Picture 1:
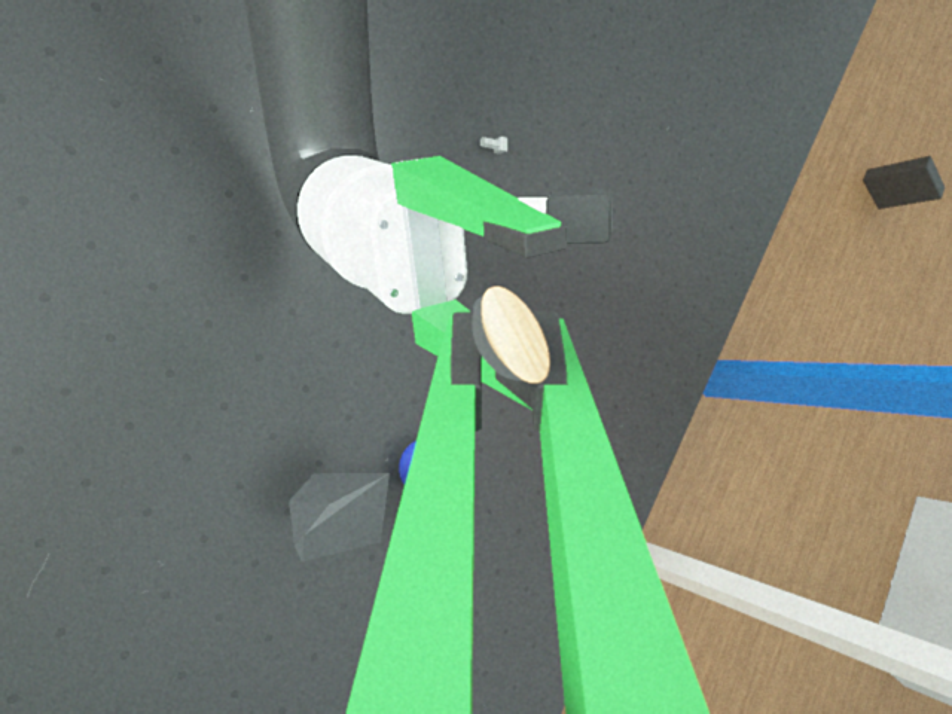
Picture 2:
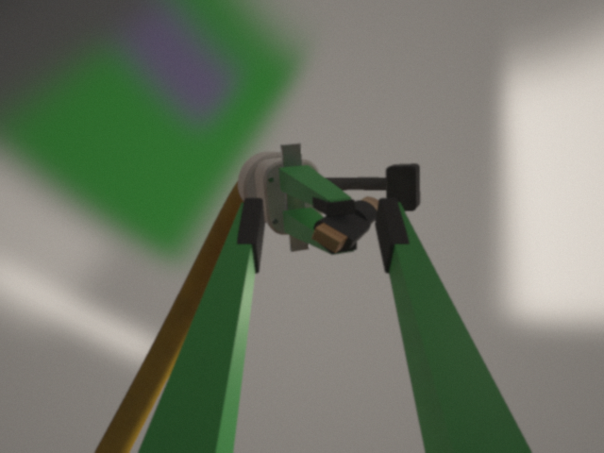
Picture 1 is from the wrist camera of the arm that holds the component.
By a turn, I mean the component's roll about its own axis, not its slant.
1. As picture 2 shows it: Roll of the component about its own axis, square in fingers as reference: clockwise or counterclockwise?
Clockwise
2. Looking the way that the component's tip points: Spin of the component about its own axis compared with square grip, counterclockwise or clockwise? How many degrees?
Counterclockwise, 29°
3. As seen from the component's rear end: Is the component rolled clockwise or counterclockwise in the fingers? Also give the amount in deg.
Counterclockwise, 29°
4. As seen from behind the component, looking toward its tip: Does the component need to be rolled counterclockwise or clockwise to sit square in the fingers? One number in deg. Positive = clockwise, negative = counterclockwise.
29
